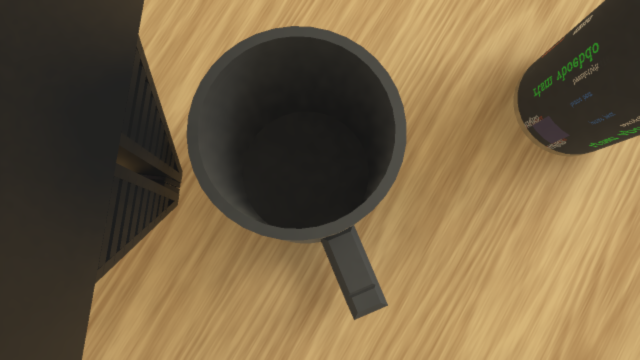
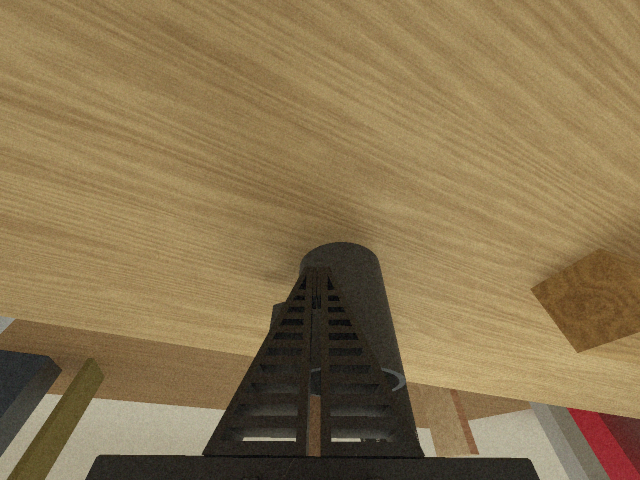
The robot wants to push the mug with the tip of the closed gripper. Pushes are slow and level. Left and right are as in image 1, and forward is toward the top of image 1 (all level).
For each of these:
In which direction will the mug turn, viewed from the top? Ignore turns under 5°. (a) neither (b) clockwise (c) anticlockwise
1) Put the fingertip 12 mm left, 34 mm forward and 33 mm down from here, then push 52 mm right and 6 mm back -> b
